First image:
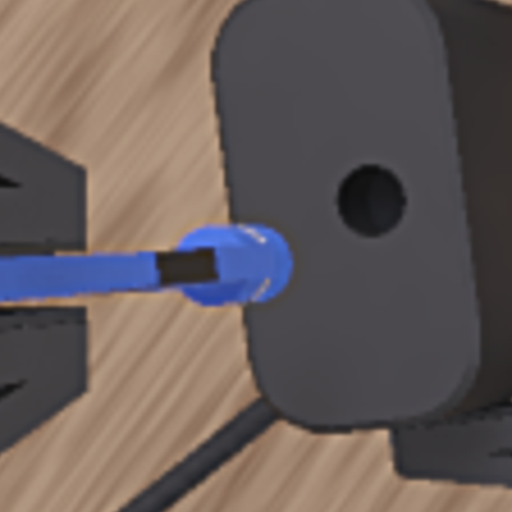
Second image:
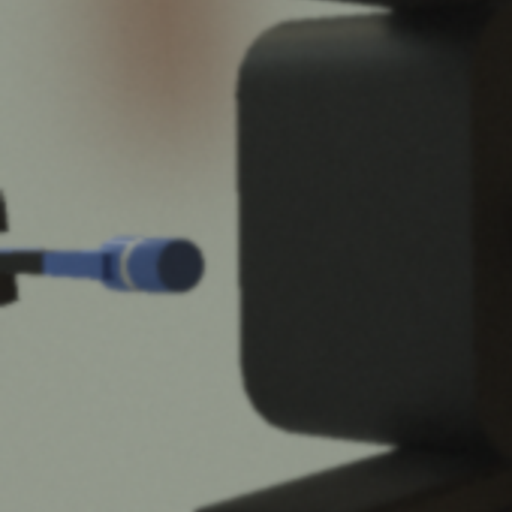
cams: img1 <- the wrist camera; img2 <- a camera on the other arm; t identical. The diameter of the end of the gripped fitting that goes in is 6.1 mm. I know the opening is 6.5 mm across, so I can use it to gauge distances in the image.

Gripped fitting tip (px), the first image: (256, 263)
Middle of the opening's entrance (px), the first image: (371, 200)
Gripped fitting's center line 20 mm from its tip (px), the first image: (167, 269)
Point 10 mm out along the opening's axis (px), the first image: (330, 201)
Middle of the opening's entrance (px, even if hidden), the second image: (308, 225)
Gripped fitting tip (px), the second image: (181, 266)
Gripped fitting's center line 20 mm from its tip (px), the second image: (70, 262)
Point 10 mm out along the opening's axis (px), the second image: (249, 224)
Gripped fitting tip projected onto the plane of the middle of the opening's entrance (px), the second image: (322, 272)
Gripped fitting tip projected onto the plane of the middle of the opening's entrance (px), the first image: (363, 255)
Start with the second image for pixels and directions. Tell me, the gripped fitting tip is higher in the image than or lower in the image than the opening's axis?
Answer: Lower
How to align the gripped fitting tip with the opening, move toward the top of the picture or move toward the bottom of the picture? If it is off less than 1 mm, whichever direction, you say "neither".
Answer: Up
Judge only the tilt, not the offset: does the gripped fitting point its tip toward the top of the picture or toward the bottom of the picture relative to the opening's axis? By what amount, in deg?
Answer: 0.4° up
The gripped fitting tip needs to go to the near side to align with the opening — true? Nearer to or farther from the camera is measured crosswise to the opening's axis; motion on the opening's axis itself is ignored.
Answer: Yes
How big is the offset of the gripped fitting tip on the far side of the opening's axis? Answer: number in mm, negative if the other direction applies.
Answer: 1.8
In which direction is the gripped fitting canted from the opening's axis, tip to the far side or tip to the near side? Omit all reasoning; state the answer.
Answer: Far side
